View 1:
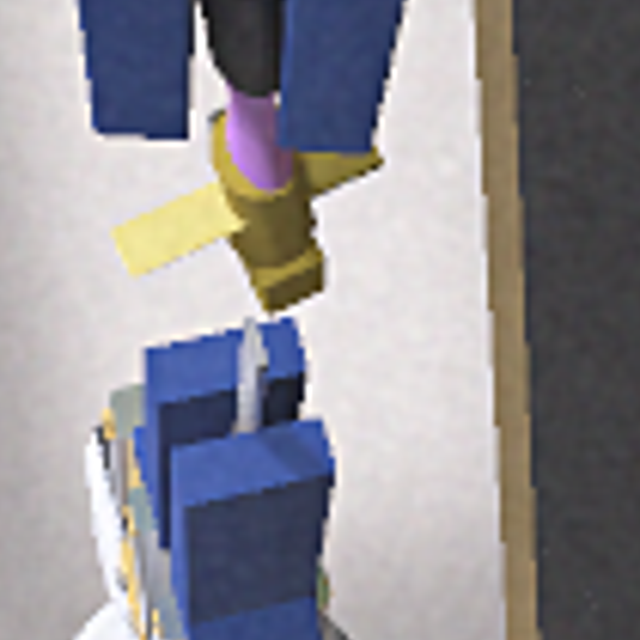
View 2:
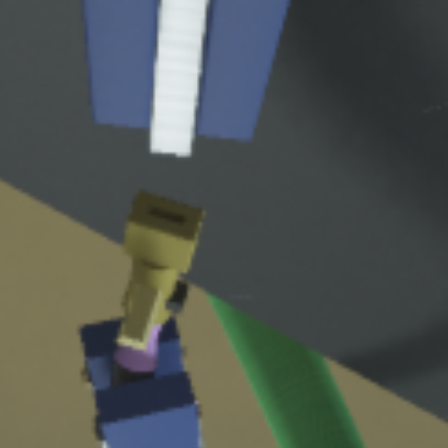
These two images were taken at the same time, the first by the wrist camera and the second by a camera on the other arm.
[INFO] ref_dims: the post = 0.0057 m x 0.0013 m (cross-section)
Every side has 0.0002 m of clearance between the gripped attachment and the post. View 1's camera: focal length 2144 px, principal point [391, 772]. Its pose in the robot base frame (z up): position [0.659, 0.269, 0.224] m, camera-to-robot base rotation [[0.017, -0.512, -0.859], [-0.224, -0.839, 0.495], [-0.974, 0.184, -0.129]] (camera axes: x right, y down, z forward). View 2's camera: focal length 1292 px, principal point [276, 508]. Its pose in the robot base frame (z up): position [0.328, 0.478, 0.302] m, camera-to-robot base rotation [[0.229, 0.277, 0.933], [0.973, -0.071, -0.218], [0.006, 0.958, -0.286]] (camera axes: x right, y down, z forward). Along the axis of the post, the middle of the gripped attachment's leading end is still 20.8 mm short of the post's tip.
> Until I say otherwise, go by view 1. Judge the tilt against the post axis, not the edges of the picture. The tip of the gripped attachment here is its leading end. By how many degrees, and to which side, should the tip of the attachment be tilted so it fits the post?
4° to the left
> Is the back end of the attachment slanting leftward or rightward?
It slants leftward.
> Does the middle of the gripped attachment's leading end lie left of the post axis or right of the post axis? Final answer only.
Right
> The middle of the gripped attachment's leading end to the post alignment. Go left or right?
Left
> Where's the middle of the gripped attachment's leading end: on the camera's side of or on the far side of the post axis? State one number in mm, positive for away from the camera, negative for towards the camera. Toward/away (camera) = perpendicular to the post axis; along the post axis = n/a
0.7
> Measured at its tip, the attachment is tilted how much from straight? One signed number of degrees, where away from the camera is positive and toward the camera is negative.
+6°
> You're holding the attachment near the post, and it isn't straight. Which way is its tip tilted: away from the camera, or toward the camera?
away
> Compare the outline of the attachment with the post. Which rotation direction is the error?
Counterclockwise
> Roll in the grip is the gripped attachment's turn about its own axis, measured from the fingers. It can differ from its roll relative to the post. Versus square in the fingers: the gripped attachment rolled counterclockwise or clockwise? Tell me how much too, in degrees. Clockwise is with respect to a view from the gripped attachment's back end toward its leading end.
28 deg counterclockwise
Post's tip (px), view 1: [255, 340]
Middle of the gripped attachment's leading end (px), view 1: [273, 255]
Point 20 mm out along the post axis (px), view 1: [263, 263]
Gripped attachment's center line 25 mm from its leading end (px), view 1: [261, 160]
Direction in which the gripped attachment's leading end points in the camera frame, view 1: [-0.01, 0.09, 1.00]
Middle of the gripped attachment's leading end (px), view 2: [166, 214]
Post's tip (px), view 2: [170, 149]
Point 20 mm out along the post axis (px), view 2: [164, 218]
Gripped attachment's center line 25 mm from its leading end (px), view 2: [149, 297]
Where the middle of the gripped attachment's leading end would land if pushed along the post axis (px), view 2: [173, 142]
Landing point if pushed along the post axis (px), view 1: [265, 335]
